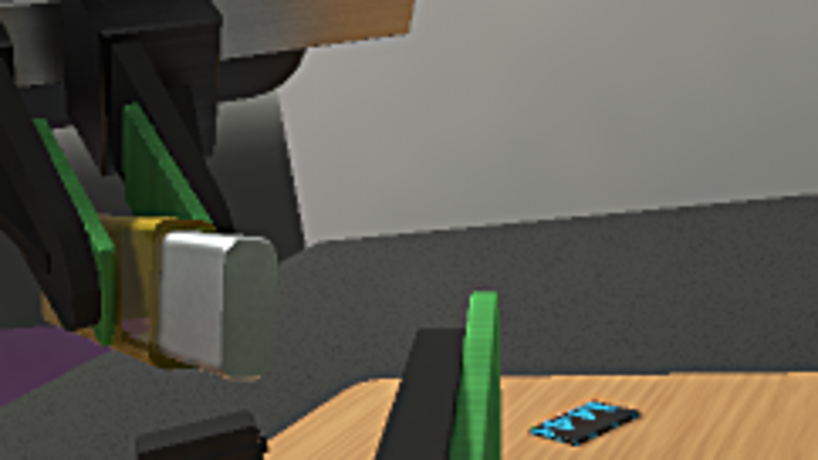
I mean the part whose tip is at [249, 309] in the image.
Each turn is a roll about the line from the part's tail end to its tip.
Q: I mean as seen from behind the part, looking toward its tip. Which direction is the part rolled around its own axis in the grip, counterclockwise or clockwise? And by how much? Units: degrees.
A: 14° counterclockwise
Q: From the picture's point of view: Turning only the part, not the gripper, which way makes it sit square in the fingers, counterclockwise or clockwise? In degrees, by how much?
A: 14° counterclockwise
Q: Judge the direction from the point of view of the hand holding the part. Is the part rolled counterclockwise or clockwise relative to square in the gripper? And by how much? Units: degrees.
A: 14° counterclockwise
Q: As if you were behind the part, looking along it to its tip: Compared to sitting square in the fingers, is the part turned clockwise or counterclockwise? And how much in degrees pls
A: 14° counterclockwise
